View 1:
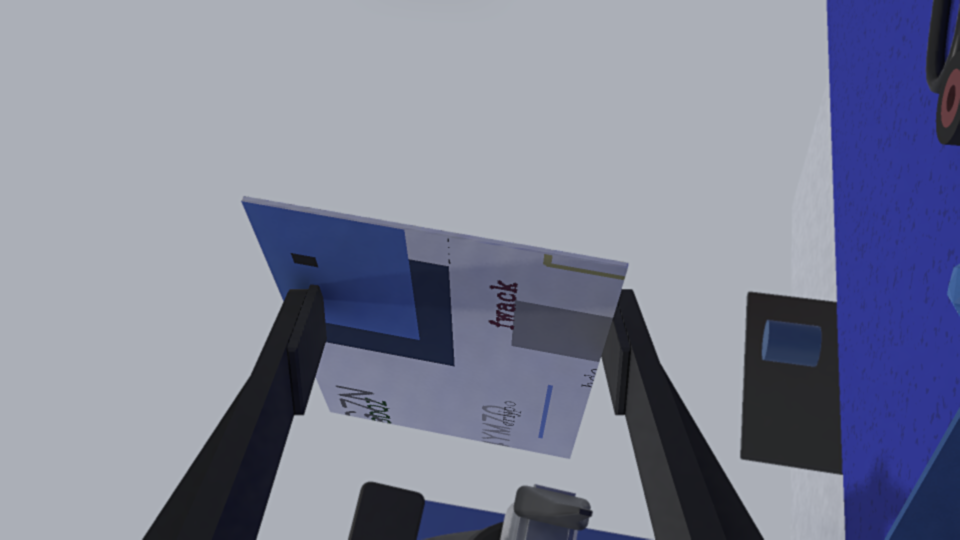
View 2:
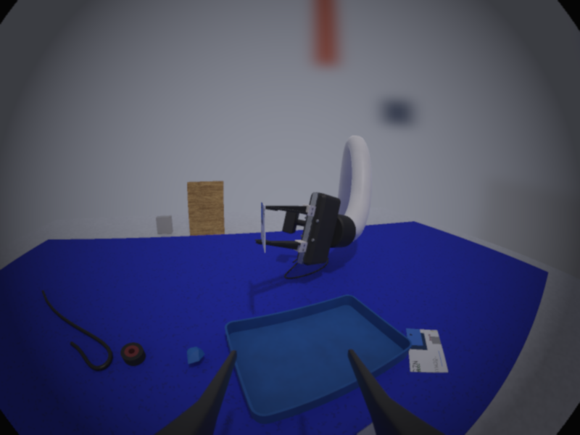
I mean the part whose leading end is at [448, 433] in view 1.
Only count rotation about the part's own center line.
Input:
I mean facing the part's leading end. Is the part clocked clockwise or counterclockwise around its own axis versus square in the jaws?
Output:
Counterclockwise
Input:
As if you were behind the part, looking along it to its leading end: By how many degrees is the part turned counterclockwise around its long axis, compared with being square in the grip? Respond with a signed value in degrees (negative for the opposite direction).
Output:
-11
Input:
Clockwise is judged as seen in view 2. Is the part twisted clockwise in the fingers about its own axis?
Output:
No
